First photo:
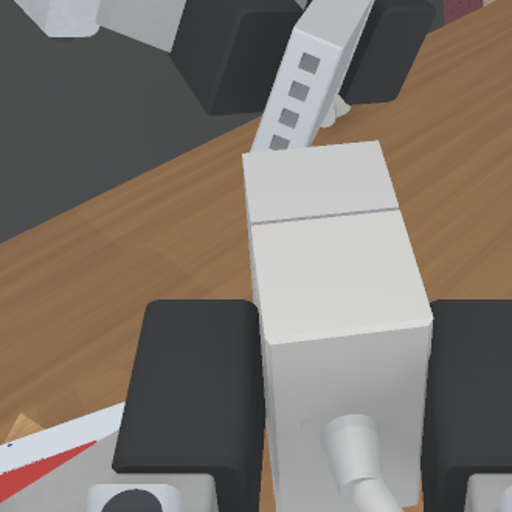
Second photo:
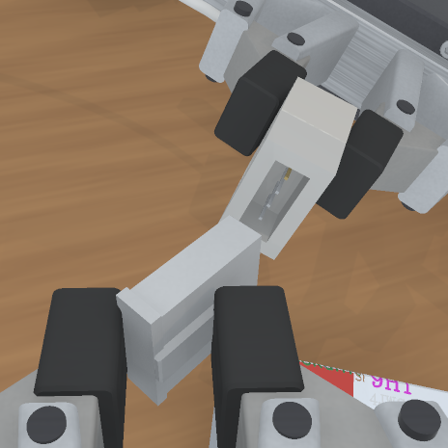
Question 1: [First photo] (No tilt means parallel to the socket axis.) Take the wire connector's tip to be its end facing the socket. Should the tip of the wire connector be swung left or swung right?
It should be swung right.

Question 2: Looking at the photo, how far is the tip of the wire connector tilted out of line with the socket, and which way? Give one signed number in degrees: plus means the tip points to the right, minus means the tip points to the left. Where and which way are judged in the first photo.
-19.6°

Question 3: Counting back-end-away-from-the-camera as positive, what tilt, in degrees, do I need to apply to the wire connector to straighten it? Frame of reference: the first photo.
-12.8 degrees

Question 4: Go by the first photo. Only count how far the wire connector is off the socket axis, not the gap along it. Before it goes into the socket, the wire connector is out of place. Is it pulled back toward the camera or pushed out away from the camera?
Pulled back

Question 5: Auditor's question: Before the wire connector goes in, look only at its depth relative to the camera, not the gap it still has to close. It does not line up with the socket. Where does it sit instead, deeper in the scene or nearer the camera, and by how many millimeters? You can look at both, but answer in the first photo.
Nearer the camera, 3.7 mm

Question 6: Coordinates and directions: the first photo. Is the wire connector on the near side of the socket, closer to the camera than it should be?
Yes

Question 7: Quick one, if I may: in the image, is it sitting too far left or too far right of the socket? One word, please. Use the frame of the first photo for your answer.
right
